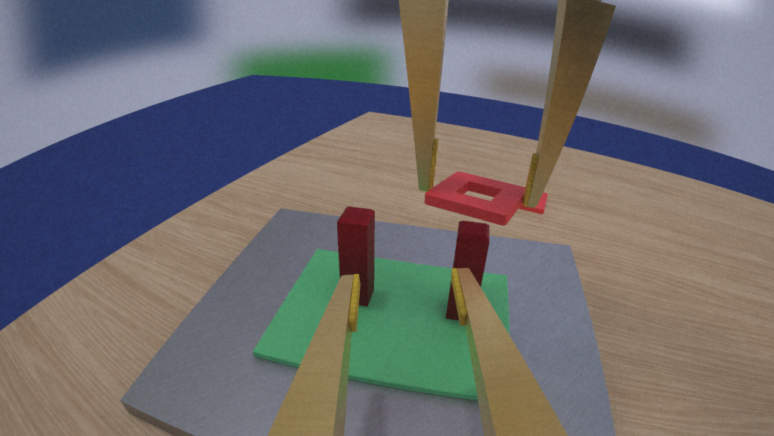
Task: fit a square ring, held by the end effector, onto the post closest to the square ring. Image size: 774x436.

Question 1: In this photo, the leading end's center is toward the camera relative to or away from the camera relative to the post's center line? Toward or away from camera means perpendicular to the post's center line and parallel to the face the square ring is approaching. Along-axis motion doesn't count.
Away
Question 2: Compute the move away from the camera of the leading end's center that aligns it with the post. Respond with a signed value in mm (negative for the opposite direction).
-4.2
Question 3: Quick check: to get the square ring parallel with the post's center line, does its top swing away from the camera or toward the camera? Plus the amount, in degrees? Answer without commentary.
4° toward
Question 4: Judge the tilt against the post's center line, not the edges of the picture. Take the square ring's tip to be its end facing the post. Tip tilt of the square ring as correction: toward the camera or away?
As correction, the tip should be tilted 4° away from the camera.
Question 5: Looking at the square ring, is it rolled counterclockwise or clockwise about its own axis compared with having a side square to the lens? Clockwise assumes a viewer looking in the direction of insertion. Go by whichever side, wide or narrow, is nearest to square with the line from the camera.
Clockwise
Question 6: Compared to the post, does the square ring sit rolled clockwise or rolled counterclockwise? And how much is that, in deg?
20° clockwise
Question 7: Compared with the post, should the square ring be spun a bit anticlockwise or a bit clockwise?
anticlockwise
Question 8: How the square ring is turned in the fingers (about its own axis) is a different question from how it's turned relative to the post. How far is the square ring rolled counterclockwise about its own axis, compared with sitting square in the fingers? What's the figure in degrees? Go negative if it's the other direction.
-20
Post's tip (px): (474, 228)
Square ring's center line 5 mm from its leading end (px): (479, 191)
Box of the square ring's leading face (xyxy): [422, 179, 527, 226]
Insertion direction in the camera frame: [-0.02, 0.87, 0.49]
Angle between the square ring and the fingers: 3°
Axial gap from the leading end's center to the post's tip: 14.3 mm
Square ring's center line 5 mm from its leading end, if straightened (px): (479, 191)
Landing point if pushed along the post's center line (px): (474, 224)
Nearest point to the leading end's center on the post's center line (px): (477, 204)
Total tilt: 4°
